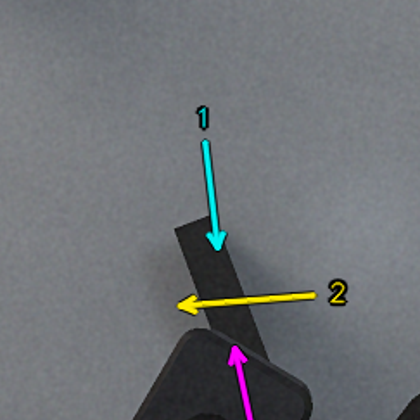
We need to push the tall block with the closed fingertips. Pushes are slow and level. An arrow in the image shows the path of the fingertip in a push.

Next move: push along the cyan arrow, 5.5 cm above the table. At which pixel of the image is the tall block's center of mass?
(224, 298)

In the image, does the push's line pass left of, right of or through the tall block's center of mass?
Through it

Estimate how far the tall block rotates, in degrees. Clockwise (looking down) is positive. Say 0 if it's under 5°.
0
